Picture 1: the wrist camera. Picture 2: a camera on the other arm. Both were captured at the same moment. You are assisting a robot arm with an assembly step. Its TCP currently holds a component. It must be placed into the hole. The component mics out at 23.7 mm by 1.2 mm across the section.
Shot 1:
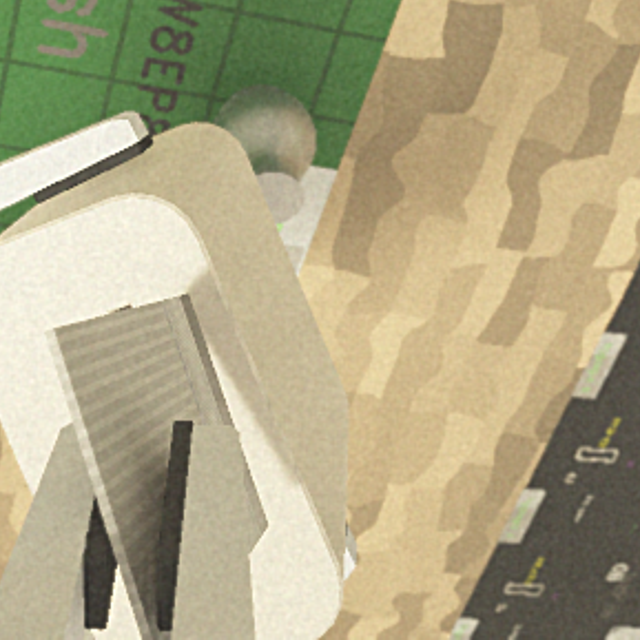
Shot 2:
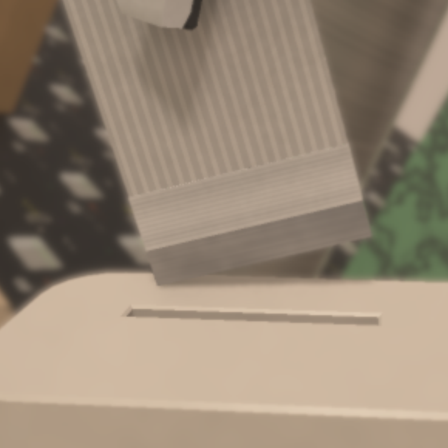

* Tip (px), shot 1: [222, 408]
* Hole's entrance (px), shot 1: [166, 417]
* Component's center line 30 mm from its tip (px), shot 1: [138, 473]
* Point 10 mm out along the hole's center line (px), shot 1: [148, 461]
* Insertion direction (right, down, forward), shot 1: [0.09, -0.09, 0.99]
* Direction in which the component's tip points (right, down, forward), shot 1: [0.18, 0.15, 0.97]
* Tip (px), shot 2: [263, 260]
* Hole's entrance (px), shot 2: [252, 314]
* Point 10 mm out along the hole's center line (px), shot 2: [249, 217]
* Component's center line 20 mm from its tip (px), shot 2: [208, 75]
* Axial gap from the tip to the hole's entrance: 3.2 mm
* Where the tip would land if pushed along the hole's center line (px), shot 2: [264, 288]
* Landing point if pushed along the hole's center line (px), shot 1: [226, 395]

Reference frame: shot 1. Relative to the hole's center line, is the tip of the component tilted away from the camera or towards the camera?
Away

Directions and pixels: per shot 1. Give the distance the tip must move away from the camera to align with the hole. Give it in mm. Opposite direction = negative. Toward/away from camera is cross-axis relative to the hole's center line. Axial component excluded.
4.5

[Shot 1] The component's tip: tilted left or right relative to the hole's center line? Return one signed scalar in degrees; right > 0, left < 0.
10

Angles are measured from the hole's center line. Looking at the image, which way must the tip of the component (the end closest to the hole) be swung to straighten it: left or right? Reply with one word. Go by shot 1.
left

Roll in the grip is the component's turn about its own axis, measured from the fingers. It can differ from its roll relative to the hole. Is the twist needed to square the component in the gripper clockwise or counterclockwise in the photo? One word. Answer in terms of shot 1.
clockwise

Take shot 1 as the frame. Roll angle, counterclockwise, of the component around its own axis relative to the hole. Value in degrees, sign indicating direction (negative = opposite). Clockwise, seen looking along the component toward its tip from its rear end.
0
